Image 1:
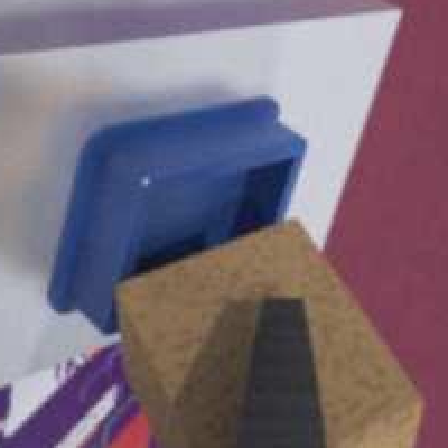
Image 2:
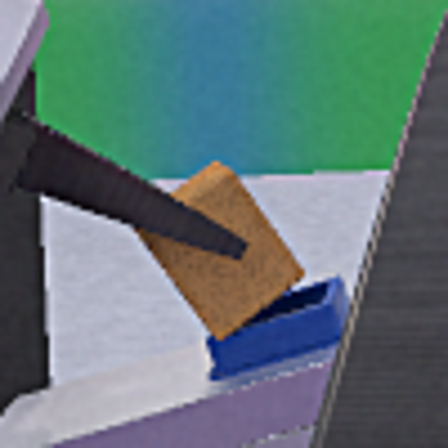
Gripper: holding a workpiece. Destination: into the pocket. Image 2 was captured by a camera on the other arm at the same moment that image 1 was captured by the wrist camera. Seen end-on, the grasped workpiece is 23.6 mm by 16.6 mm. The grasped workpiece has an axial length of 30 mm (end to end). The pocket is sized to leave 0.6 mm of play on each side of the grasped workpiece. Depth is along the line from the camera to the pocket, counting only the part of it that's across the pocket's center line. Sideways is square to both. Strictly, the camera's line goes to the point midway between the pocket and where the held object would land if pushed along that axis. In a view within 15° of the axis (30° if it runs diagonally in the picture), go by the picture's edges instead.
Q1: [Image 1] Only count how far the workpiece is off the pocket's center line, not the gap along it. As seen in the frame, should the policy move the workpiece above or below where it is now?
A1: Above
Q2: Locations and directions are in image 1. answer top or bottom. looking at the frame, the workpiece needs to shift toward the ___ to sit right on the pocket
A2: top
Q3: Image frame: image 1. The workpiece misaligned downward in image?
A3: Yes
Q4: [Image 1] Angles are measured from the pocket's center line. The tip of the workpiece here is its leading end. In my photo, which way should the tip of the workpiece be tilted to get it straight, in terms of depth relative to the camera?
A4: Toward the camera
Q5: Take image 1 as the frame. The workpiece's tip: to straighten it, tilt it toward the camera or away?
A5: Toward, by 6°.
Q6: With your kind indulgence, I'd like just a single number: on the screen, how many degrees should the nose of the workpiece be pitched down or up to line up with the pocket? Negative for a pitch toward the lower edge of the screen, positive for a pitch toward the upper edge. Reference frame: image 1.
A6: -16°
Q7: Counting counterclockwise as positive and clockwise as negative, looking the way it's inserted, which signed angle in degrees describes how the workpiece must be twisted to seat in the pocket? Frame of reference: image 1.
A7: -21°
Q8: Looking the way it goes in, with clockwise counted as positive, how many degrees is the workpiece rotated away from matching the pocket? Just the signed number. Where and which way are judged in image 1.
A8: -21
